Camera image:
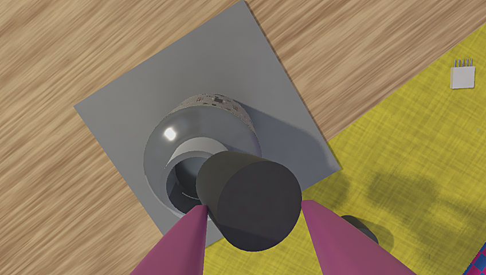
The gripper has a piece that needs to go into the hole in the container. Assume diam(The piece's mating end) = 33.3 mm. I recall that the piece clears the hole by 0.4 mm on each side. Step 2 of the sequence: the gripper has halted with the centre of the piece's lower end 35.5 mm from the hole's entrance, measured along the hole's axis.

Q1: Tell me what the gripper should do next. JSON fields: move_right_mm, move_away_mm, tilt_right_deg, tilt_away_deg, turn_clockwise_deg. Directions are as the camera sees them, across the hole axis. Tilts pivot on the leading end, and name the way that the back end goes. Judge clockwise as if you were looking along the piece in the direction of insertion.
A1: {"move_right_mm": -14.0, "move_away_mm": 16.4, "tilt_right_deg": -21, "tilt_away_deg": 5, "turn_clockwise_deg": 0}

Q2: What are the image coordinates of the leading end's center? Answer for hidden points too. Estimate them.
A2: [226, 182]

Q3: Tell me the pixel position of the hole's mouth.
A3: [197, 187]

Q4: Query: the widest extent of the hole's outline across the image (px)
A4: 62

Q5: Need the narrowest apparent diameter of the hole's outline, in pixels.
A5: 59

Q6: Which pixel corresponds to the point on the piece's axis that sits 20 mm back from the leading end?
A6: [243, 194]

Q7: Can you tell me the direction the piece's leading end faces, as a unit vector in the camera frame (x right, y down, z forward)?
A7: [-0.38, -0.16, 0.91]

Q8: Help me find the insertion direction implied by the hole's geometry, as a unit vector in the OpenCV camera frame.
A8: [-0.02, -0.20, 0.98]

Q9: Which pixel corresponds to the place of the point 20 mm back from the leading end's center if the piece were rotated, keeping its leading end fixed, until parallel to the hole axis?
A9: [226, 196]

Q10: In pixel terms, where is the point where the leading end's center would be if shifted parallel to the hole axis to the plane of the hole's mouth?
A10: [227, 162]
